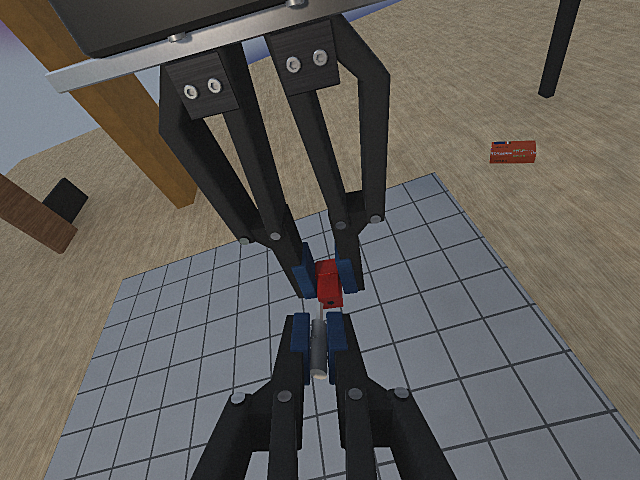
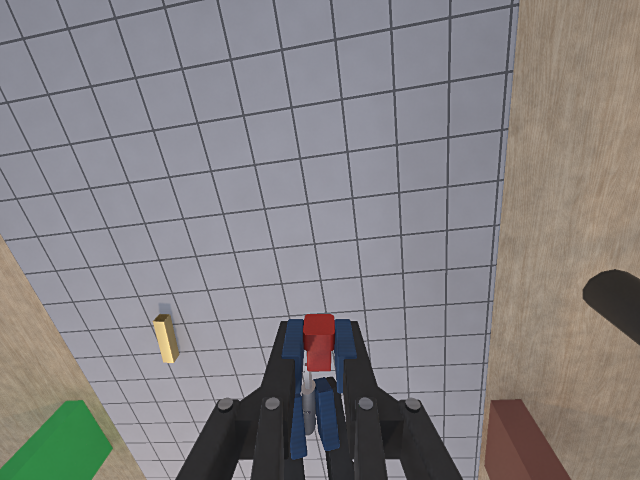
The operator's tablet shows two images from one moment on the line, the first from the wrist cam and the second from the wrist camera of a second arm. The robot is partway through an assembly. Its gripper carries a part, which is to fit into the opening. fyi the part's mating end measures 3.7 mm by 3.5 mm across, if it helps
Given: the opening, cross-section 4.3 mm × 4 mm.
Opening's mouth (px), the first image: (330, 302)
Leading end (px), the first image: (319, 303)
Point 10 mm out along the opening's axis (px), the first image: (331, 320)
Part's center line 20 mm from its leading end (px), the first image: (319, 337)
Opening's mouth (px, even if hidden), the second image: (319, 361)
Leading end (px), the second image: (307, 364)
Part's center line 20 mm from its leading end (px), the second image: (308, 398)
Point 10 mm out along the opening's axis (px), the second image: (319, 376)
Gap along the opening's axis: 0.4 mm
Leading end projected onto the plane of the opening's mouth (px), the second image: (307, 363)
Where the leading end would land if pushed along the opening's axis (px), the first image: (319, 303)
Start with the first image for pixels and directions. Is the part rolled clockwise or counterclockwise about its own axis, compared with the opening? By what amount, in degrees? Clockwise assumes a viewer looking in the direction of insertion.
Unclear from this view: probably between 17° clockwise and 24° counterclockwise. A closer look or another angle would help.
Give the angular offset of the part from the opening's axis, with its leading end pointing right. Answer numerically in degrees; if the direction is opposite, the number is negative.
1
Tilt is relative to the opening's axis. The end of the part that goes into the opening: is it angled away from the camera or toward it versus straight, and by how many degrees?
Away from the camera, 10°
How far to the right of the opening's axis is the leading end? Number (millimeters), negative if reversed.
-6.0
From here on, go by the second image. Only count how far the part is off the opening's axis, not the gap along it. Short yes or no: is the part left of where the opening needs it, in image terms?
Yes
